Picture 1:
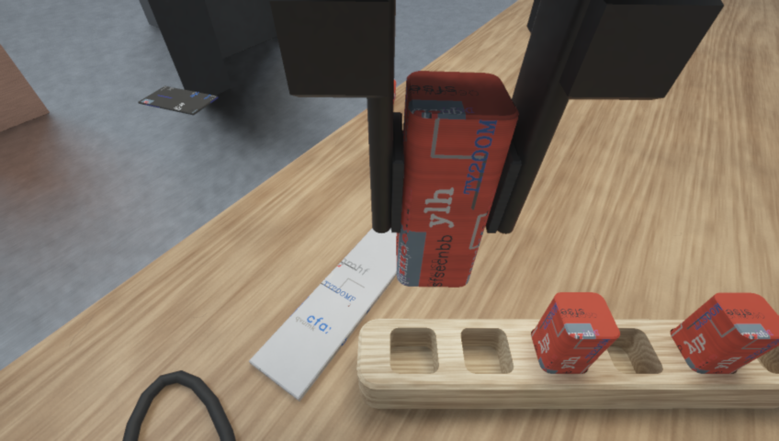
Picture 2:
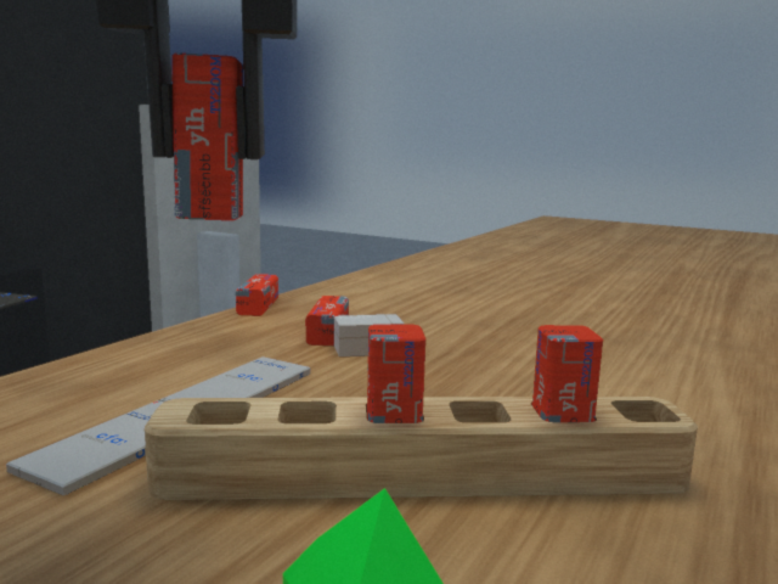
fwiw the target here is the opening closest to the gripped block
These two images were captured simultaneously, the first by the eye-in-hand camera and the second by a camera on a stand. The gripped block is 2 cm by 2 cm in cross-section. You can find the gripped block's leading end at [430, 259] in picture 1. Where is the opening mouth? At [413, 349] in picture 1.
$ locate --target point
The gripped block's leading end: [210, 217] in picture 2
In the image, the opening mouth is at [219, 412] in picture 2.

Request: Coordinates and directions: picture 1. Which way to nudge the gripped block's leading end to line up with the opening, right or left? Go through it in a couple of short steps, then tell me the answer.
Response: Leading end at [430, 259], opening at [413, 349]
Gap along the axis ≈ 72.6 mm
Pushed straight in, it lands at [415, 364]
Its miss has a component of 3.5 px right
Scale that way ≈ 2.3 px/mm
Offset = 3.5 / 2.3 = 1.5 mm
Answer: Left

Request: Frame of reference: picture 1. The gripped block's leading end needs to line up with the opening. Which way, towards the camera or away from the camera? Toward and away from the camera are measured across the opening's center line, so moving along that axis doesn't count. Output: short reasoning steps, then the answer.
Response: Picture 1: leading end at [430, 259], opening at [413, 349]
Picture 2: leading end at [210, 217], opening at [219, 412]
Let g be the gap along the axis, d the offset away from picture 1's camera, and s the offset to the right in picture 1
s ≈ 1.5 mm
In picture 1 it looks 25.0 mm out along the axis: 0.42 g + 0.91 d - 0.01 s = 25.0
In picture 2 it looks 64.5 mm out along the axis: 0.92 g + 0.36 d - 0.14 s = 64.5
Solving: g = 72.7 mm, d = -6.1 mm
Answer: Away

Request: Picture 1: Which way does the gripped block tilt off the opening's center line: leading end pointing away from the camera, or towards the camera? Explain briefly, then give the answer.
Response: If it were straight, the gripped block would be seen about 39° from end-on
It's seen about 41° from end-on
Its upper end leans 41 - 39 = 2° away from the camera, so its leading end points towards the camera
Answer: Towards

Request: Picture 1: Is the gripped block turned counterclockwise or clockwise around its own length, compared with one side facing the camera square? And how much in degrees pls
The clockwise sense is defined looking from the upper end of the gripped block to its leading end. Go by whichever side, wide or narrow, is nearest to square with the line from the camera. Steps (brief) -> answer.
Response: Across its leading end, its midline runs from [398, 259] to [462, 260]
Square to the camera, that would run from [398, 254] to [463, 265]
So it's rolled about 12° counterclockwise
Answer: Counterclockwise, 12 deg
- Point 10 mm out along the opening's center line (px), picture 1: [415, 339]
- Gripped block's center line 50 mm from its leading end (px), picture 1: [458, 93]
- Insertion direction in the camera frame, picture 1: [-0.01, 0.70, 0.72]
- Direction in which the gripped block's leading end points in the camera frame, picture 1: [-0.03, 0.72, 0.69]
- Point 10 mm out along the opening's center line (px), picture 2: [218, 386]
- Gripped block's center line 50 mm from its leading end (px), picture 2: [208, 60]
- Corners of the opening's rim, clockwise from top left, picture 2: [196, 401], [252, 401], [244, 424], [183, 424]
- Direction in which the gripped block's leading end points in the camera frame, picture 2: [-0.04, 0.98, 0.20]
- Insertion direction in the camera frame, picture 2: [-0.02, 0.97, 0.23]
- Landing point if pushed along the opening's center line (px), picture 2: [217, 419]
